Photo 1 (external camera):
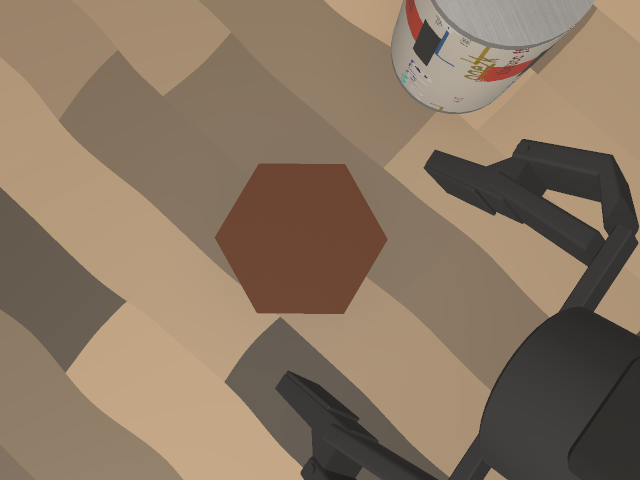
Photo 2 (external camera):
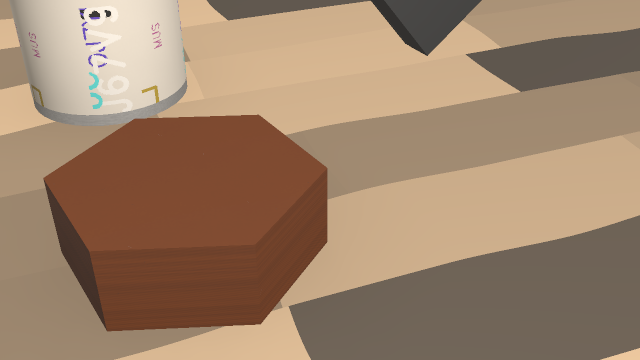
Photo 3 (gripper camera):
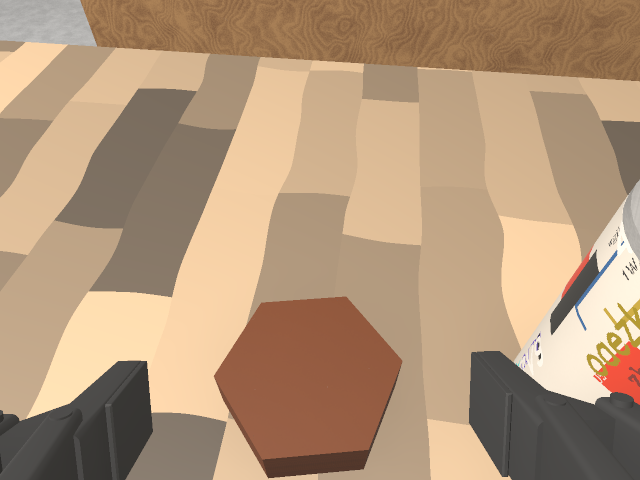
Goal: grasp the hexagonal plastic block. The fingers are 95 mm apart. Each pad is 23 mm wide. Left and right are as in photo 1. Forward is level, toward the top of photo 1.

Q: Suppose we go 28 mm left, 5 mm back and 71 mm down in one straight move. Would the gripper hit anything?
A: Yes.
